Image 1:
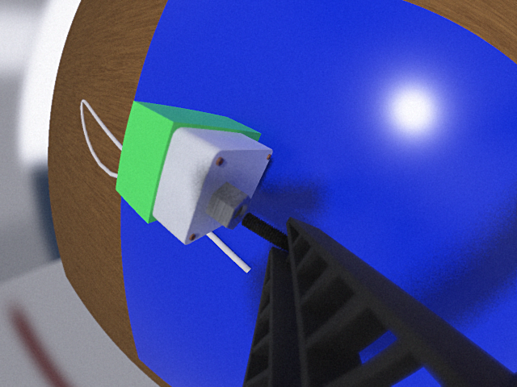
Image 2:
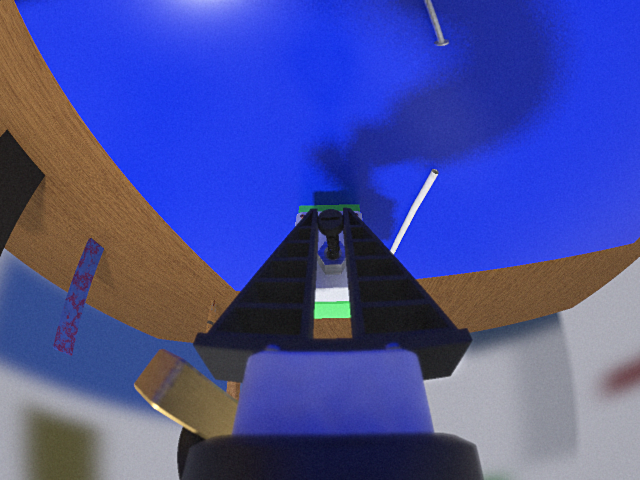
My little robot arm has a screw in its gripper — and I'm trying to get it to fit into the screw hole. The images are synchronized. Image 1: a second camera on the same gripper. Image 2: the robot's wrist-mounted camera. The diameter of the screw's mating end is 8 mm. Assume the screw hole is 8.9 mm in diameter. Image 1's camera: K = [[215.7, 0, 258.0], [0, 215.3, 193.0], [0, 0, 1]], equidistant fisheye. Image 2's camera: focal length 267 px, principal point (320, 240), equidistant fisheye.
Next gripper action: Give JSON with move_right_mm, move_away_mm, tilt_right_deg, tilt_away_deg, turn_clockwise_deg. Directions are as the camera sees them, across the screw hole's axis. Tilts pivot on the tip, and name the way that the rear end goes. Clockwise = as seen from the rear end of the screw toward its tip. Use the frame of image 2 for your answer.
{"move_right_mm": -0.8, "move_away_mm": -0.3, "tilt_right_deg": 3, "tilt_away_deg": 2, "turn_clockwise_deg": 0}

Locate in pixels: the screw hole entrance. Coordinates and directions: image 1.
(240, 213)

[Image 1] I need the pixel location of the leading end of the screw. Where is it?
(245, 218)

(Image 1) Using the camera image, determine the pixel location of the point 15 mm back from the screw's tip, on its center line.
(270, 233)

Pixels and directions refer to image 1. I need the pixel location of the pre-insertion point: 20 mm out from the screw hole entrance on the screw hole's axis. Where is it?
(272, 235)

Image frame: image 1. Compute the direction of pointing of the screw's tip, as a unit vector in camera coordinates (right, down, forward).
[-0.83, -0.46, 0.32]

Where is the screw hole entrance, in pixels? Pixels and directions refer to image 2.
(332, 252)

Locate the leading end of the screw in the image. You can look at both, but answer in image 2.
(334, 249)

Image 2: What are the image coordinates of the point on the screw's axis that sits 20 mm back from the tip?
(332, 233)

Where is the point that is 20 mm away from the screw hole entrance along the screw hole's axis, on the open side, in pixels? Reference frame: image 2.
(332, 236)

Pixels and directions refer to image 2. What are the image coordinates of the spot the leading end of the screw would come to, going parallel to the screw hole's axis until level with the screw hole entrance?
(334, 252)

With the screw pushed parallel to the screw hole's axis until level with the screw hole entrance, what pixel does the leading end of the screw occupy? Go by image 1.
(240, 214)

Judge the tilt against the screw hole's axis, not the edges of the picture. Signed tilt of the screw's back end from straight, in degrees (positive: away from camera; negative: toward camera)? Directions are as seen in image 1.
-3.2°
